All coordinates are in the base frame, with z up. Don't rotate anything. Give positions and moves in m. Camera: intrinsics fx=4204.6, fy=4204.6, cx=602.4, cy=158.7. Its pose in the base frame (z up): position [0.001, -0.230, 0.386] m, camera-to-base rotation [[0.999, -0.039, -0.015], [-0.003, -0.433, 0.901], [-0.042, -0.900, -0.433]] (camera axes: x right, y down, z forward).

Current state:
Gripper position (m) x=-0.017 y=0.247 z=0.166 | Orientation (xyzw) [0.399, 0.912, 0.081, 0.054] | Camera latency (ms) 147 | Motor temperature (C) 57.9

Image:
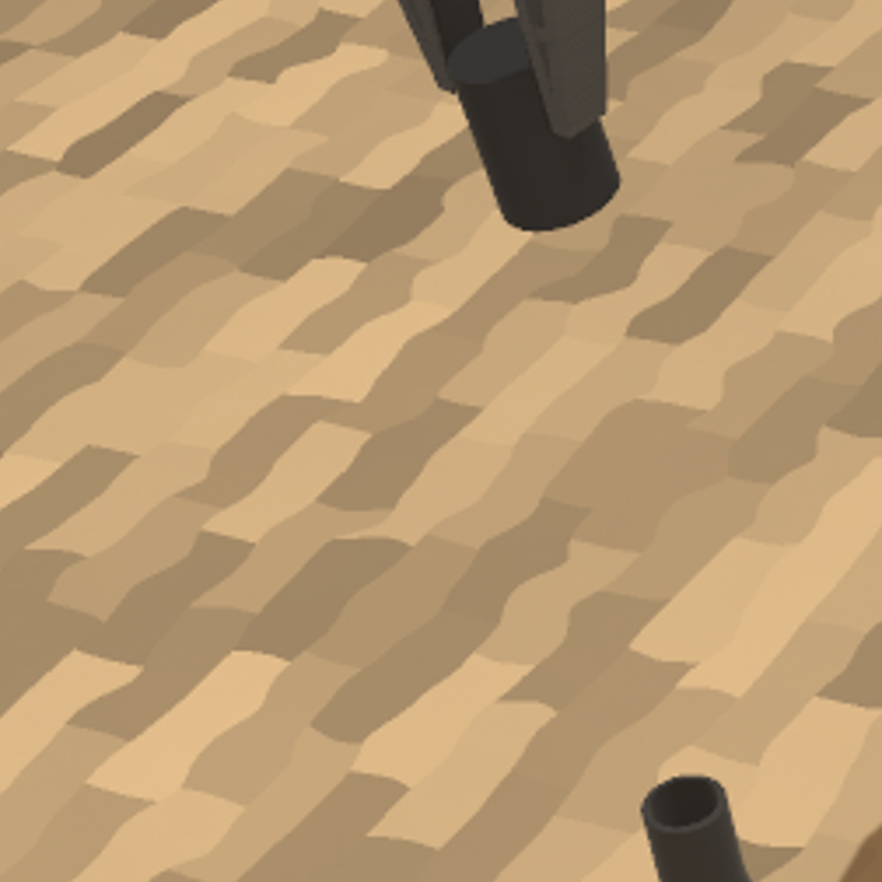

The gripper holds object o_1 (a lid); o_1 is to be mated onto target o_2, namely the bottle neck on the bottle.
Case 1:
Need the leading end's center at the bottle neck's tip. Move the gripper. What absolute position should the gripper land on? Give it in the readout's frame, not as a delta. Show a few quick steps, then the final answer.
Now at x=-0.017 y=0.247 z=0.166
Move by x=0.012 y=-0.005 z=-0.089
x: -0.017 + 0.012 = -0.005
y: 0.247 - 0.005 = 0.242
z: 0.166 - 0.089 = 0.077
Answer: x=-0.005 y=0.242 z=0.077

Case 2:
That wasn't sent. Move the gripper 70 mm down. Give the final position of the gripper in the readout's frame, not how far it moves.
x=-0.017 y=0.247 z=0.096

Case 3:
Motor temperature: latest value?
57.9 C
